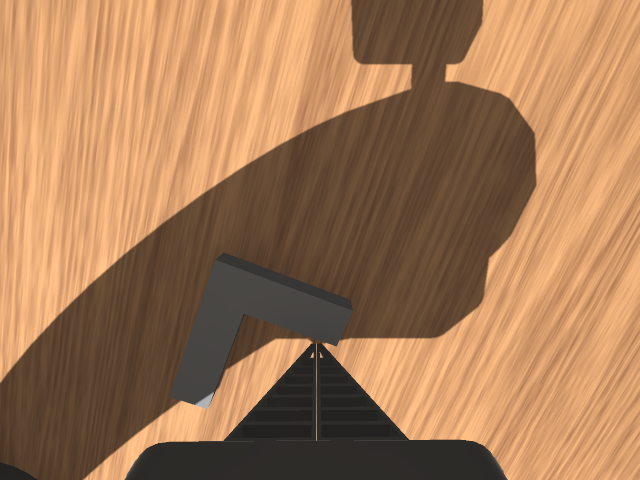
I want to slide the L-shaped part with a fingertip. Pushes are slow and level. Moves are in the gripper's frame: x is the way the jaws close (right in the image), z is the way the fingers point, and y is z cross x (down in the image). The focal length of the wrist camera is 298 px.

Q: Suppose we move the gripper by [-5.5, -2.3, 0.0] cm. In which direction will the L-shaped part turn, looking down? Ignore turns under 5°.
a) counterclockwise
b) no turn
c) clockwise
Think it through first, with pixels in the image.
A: The push goes from [316, 347] to [219, 311].
In the image, it goes mostly left.
The center of mass is at [246, 322].
The push's line passes through the center of mass.
Pushing left, through the center of mass, slides it with almost no turn.
Answer: b
